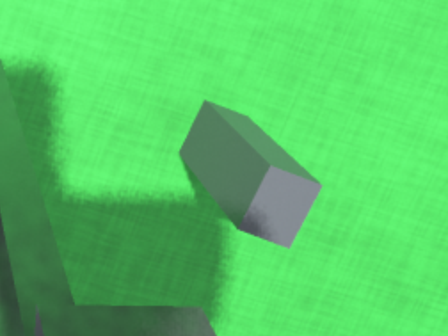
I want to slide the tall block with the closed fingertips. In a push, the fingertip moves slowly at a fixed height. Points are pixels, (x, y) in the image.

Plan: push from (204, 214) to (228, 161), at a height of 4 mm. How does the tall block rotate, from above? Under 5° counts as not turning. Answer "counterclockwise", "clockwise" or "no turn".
counterclockwise
